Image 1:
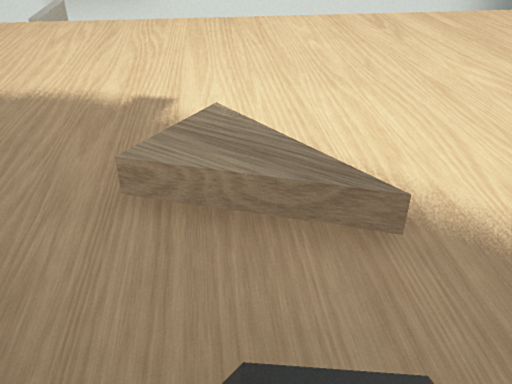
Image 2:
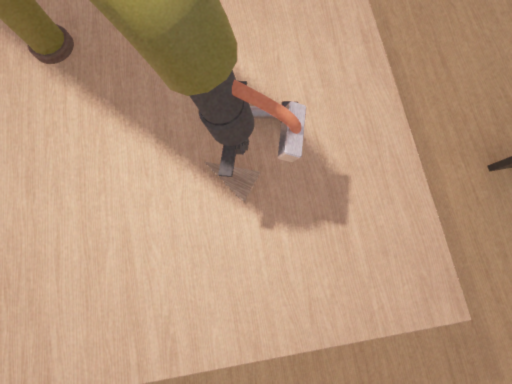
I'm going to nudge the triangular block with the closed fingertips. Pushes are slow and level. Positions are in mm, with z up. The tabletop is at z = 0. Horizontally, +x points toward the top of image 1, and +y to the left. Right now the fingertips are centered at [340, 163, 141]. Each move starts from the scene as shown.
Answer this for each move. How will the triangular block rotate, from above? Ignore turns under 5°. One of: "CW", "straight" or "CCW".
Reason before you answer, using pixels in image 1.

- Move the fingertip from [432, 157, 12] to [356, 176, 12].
Center of mass: [238, 163]
Path: [217, 92] to [158, 156]
Looking along the push, its line passes 33 mm right of the center of mass.
Pushing on the right turns it counterclockwise.
Answer: CCW

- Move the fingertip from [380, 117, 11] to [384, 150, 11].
Center of mass: [238, 163]
Path: [295, 133] to [224, 130]
Looking along the push, its line passes 27 mm right of the center of mass.
Pushing on the right turns it counterclockwise.
Answer: CCW

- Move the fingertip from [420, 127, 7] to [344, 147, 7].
Center of mass: [238, 163]
Path: [269, 109] to [226, 181]
Looking along the push, its line passes 2 mm right of the center of mass.
The fingertip meets that side 35° from head-on, so it slides along it, and the force ends up right of the center of mass.
That turns it counterclockwise.
Answer: CCW

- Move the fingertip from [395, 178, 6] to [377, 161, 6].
Center of mass: [238, 163]
Path: [169, 130] to [200, 147]
Looking along the push, its line passes 1 mm left of the center of mass.
That leaves almost no lever to turn it.
Answer: straight

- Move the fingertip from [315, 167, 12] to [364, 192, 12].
Center of mass: [238, 163]
Path: [161, 211] to [125, 146]
Looking along the push, its line passes 40 mm left of the center of mass.
Pushing on the left turns it clockwise.
Answer: CW

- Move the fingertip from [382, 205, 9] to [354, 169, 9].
Center of mass: [238, 163]
Path: [106, 135] to [175, 165]
Looking along the push, its line passes 18 mm right of the center of mass.
Pushing on the right turns it counterclockwise.
Answer: CCW
